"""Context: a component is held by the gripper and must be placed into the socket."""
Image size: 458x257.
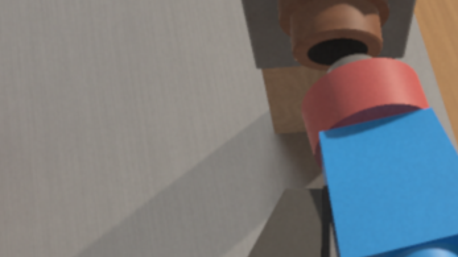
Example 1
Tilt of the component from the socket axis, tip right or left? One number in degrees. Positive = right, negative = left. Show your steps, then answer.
Tip at x=352, y=72
30 mm back along its center line: x=401, y=220
If it were straight, that would be at x=370, y=241
The difference has a component of 32.2 px right
At about 6.4 px/mm, that's 32.2 / 6.4 = 5.0 mm
Its rear end leans asin(5.0 / 30) = 10° that way, so its tip points left
Final answer: -10

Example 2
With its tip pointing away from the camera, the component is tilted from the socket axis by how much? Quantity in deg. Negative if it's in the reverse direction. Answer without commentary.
13

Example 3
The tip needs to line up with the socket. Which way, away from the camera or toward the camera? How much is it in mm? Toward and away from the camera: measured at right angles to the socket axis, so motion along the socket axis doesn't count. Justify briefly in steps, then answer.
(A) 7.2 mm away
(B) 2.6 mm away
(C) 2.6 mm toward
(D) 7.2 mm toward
Tip at x=352, y=72, socket at x=337, y=52
Gap along the axis ≈ 5.6 mm
Pushed straight in, it lands at x=349, y=44
Its miss has a component of 6.5 px toward the camera
Scale that way ≈ 2.48 px/mm
Offset = 6.5 / 2.48 = 2.6 mm
Final answer: B

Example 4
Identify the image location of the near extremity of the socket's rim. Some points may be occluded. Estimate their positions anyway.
x=336, y=38

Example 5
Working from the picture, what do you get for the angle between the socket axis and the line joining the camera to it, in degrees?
64 degrees

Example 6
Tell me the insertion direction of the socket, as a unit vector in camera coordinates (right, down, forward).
[-0.09, -0.92, 0.38]

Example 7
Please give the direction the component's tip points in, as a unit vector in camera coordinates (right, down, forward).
[-0.24, -0.78, 0.58]

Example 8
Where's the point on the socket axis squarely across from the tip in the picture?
x=340, y=79
